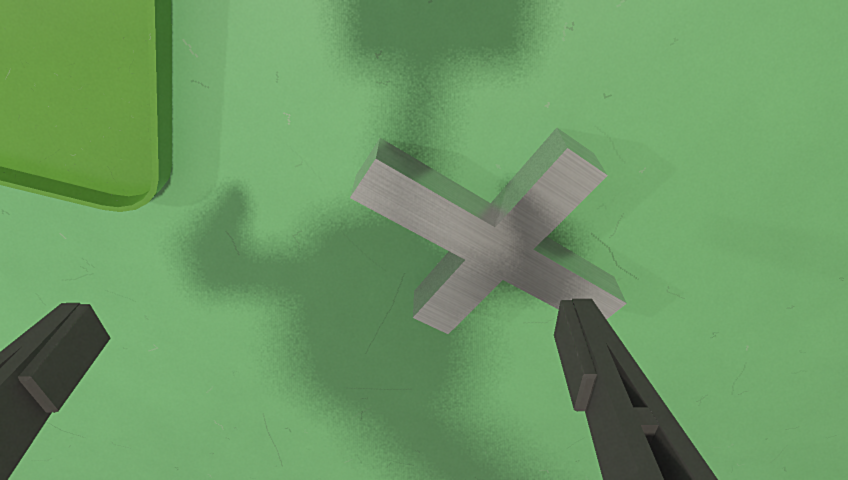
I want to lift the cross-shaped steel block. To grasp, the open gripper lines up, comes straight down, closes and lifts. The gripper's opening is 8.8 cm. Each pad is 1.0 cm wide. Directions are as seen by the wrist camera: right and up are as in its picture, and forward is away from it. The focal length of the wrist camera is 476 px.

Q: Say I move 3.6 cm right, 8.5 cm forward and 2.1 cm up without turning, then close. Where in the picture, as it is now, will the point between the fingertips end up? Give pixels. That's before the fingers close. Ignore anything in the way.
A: (471, 224)

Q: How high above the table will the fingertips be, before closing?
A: 0.7 cm

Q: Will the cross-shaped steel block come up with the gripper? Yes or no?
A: Yes

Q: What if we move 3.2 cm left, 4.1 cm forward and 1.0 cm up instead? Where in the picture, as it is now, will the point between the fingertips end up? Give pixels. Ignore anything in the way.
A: (239, 258)

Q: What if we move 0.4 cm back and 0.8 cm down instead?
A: (321, 364)
